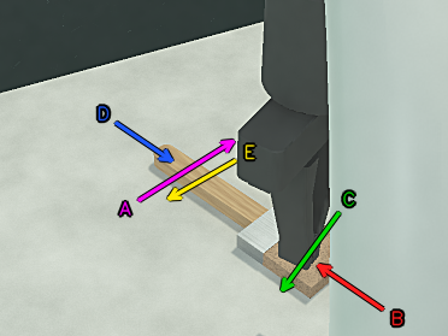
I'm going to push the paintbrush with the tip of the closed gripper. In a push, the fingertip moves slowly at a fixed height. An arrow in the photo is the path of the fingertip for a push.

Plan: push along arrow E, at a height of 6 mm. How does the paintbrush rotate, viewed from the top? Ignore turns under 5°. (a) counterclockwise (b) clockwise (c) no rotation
a
